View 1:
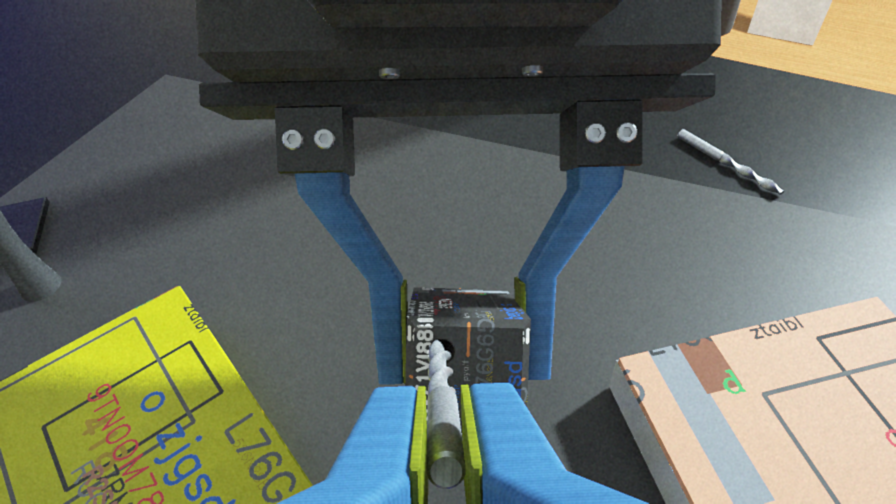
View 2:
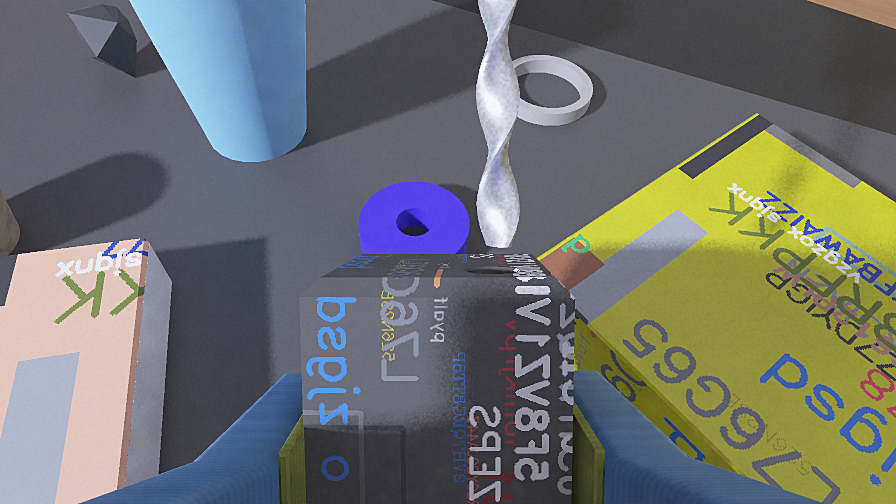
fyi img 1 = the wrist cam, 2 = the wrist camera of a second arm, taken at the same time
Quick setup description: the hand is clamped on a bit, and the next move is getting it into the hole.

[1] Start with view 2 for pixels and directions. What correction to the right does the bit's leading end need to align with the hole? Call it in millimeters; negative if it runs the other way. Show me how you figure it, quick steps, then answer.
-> Leading end at [498, 245], hole at [492, 270]
Gap along the axis ≈ 3.1 mm
Pushed straight in, it lands at [498, 271]
Its miss has a component of 6.2 px to the right
Scale that way ≈ 8.27 px/mm
Offset = 6.2 / 8.27 = 0.7 mm
Answer: -0.7
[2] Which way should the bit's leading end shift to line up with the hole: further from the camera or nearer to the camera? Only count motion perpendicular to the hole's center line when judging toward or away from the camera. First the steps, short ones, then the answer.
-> View 2: leading end at [498, 245], hole at [492, 270]
View 1: leading end at [439, 350], hole at [441, 352]
Let g be the gap along the axis, d the offset away from view 2's camera, and s the offset to the right in view 2
s ≈ 0.7 mm
In view 2 it looks 2.9 mm out along the axis: 0.99 g + 0.13 d = 2.9
In view 1 it looks -0.4 mm out along the axis: 0.25 g + 0.96 d - 0.12 s = -0.4
Solving: g = 3.1 mm, d = -1.1 mm
Answer: further
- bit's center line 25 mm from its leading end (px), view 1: [441, 382]
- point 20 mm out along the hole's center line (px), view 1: [443, 376]
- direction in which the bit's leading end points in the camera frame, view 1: [-0.03, -0.08, 1.00]
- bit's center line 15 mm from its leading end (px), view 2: [498, 118]
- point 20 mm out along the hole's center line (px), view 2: [492, 103]
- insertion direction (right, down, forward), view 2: [0.00, 0.99, 0.10]
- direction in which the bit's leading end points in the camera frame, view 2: [0.01, 0.99, 0.10]
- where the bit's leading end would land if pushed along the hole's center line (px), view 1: [439, 347]
